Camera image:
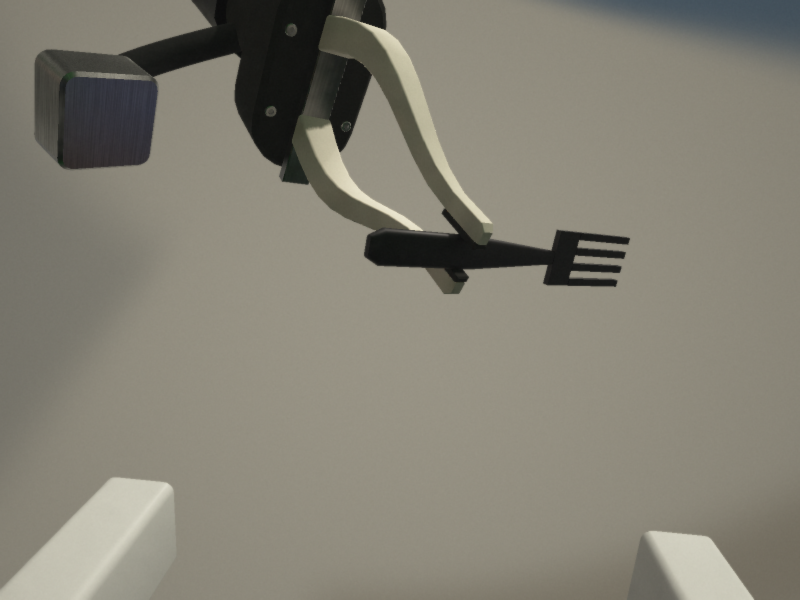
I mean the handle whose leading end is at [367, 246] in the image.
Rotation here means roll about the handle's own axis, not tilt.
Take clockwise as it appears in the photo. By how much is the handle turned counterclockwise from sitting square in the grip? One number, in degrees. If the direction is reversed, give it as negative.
22
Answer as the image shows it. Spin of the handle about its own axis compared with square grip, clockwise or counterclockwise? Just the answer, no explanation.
counterclockwise
